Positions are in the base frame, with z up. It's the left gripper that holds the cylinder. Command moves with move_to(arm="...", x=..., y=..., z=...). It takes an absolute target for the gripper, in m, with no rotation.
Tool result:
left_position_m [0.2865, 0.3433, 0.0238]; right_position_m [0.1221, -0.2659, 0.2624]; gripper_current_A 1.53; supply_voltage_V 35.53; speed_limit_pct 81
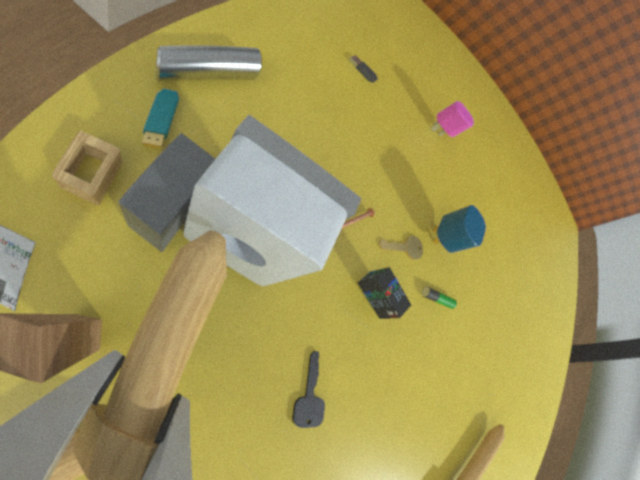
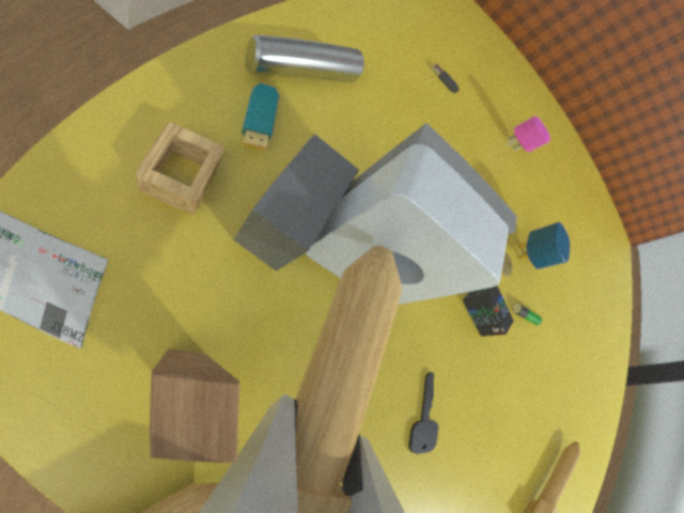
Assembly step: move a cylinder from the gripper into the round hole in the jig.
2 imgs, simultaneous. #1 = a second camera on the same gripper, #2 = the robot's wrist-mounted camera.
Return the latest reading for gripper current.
1.53 A
